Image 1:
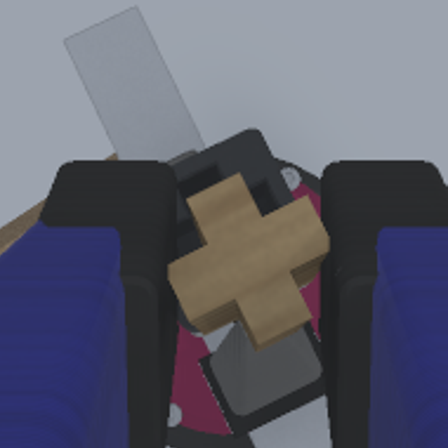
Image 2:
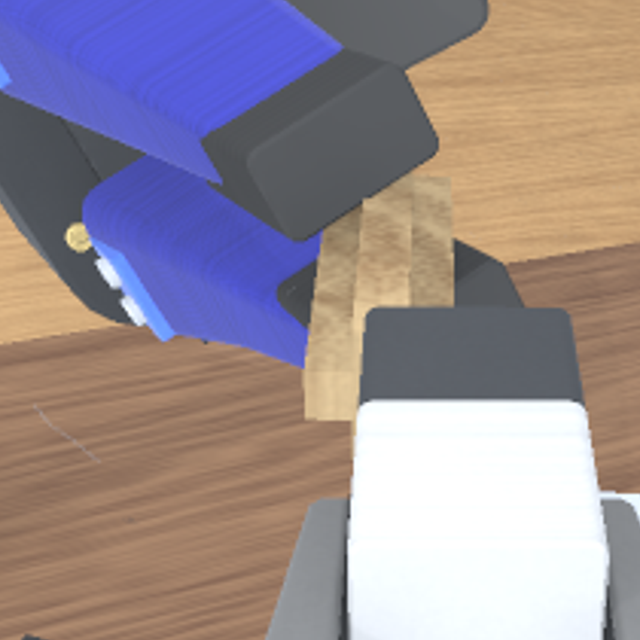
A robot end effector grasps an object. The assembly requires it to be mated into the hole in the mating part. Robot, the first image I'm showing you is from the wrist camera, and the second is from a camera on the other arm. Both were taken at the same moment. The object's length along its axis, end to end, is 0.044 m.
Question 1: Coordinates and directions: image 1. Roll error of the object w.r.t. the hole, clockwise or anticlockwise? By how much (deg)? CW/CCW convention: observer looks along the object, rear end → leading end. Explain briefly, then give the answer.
Across its leading end, its midline runs from (195, 316) to (301, 262)
Matched to the hole, that would run from (195, 315) to (302, 262)
So it's rolled about 1° anticlockwise
So: 1° anticlockwise

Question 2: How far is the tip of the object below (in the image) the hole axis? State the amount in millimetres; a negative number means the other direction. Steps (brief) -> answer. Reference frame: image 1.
Leading end at (248, 289), hole at (221, 227)
Gap along the axis ≈ 0.1 mm
Pushed straight in, it lands at (248, 289)
Its miss has a component of 61.8 px toward the bottom of the picture
Scale that way ≈ 8.56 px/mm
Offset = 61.8 / 8.56 = 7.2 mm
So: 7.2

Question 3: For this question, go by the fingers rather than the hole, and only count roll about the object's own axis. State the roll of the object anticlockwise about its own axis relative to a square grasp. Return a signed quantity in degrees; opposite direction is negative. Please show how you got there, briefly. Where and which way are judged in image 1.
Across its leading end, its midline runs from (195, 316) to (301, 262)
Square in the fingers, that would run from (189, 289) to (308, 289)
So it's rolled about 27° anticlockwise
So: 27

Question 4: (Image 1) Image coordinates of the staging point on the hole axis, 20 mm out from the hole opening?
(217, 207)

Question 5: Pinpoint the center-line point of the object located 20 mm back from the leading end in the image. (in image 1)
(248, 277)

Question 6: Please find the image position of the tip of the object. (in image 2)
(380, 396)

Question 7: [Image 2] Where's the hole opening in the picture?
(466, 395)

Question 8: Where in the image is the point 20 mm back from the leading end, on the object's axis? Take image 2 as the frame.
(385, 293)

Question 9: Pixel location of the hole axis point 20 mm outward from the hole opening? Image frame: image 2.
(462, 292)

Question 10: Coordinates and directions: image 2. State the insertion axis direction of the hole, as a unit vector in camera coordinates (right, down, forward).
[0.03, 0.48, -0.88]

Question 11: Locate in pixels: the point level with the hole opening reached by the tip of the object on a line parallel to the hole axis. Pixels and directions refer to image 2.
(380, 397)
